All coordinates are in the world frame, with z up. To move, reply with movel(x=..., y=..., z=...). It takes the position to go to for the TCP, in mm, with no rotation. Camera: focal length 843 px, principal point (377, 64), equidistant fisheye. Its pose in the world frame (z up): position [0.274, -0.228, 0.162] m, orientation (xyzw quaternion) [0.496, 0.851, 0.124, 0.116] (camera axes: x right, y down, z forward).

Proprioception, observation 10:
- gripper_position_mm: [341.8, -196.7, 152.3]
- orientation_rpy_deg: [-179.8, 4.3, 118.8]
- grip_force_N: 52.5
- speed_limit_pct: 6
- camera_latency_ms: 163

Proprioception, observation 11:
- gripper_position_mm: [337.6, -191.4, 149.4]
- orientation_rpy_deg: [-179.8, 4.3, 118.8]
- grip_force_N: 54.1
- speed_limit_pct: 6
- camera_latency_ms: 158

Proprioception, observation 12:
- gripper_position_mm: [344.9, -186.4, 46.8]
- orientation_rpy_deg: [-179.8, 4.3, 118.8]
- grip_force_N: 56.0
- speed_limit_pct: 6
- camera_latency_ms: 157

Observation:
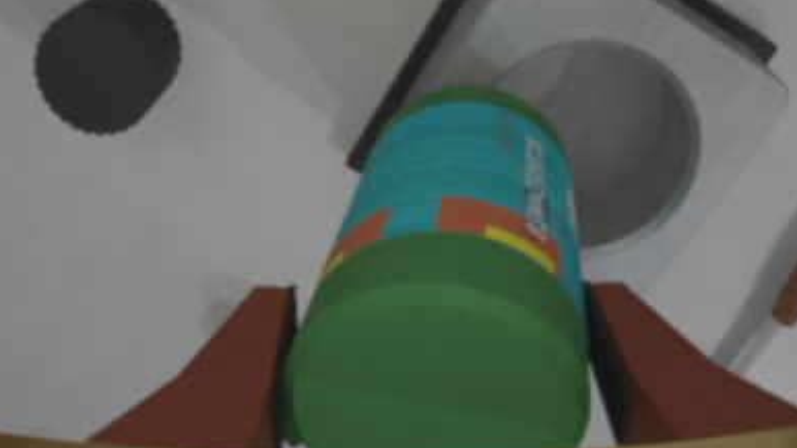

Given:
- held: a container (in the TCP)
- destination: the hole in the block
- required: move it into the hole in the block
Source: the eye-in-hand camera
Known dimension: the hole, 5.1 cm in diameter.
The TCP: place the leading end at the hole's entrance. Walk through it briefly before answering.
Now at [344.9, -186.4, 46.8]
Move by [-15.2, 20.8, -4.4]
x: 344.9 - 15.2 = 329.7
y: -186.4 + 20.8 = -165.6
z: 46.8 - 4.4 = 42.4
Final answer: movel(x=329.7, y=-165.6, z=42.4)
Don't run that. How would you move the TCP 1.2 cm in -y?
movel(x=344.9, y=-198.4, z=46.8)
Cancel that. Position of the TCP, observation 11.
[337.6, -191.4, 149.4]
